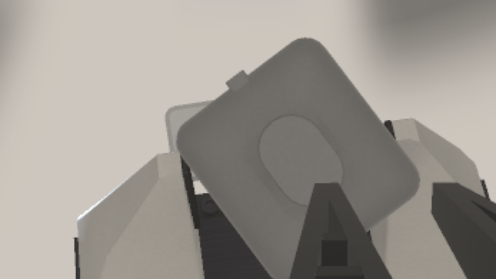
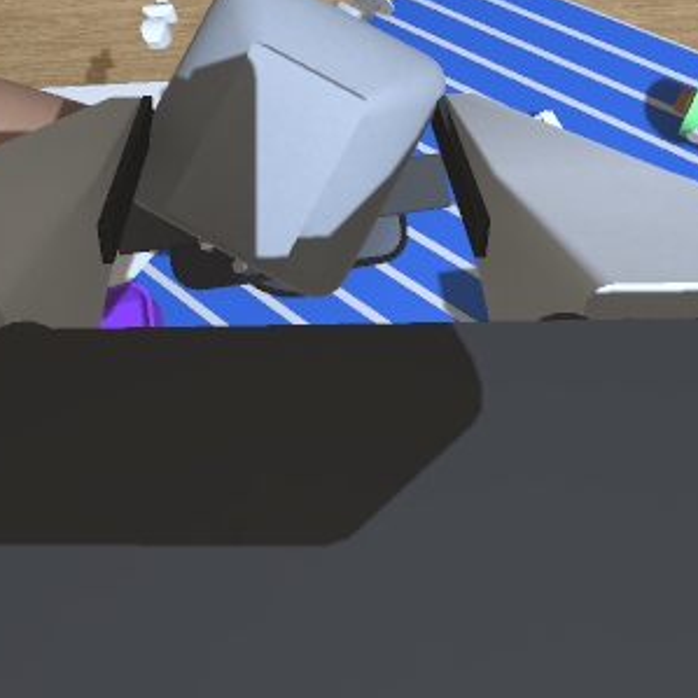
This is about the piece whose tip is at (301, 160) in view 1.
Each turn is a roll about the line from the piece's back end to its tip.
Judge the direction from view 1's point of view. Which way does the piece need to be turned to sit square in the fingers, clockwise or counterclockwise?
clockwise
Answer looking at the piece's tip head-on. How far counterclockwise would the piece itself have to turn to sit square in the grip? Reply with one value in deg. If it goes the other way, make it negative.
-29
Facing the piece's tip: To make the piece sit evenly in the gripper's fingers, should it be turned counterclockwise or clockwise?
clockwise
